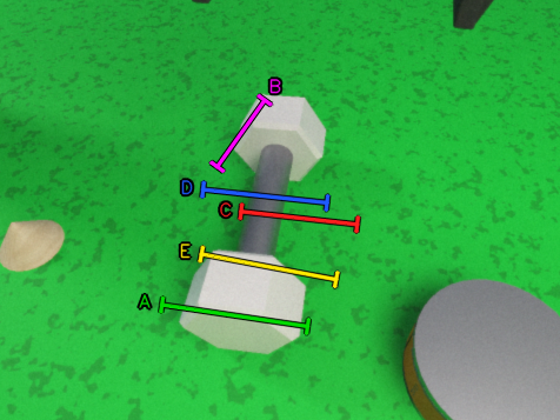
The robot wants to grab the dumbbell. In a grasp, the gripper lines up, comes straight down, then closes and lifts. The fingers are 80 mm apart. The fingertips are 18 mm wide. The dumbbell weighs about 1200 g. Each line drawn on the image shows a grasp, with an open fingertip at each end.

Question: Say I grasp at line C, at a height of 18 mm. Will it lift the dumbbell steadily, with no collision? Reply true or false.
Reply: true
